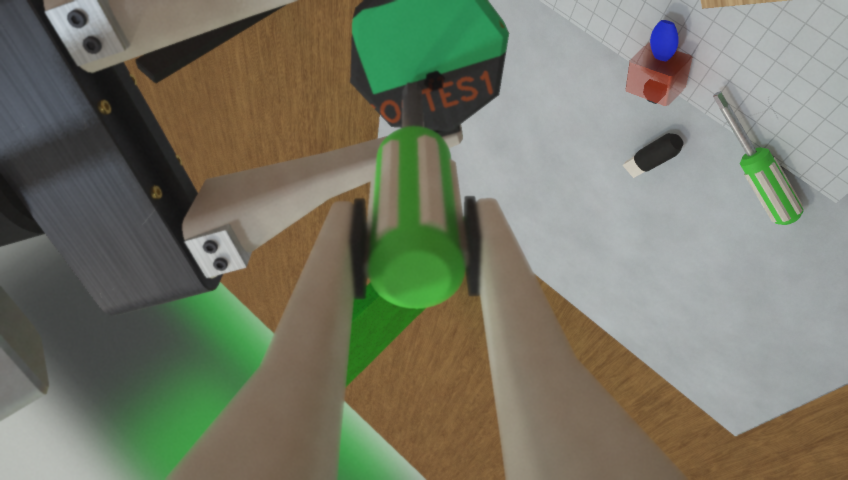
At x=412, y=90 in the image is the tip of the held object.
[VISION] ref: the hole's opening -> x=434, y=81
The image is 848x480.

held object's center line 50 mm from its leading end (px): x=413, y=159
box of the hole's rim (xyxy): [424, 71, 445, 90]
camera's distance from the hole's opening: 22.6 cm
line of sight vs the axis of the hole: 20 degrees
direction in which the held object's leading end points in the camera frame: [-0.02, -0.55, 0.83]
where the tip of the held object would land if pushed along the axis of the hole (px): x=412, y=87
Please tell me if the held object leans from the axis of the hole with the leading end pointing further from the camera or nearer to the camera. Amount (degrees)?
0 degrees
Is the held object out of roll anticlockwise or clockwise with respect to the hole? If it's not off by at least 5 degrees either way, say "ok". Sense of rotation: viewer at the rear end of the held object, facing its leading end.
clockwise
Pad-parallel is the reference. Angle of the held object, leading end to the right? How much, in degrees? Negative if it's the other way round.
0
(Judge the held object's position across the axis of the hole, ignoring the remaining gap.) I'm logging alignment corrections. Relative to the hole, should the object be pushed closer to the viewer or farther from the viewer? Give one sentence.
It should be pushed closer to the viewer.
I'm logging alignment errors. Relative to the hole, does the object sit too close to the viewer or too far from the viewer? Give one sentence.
It sits too far from the viewer.
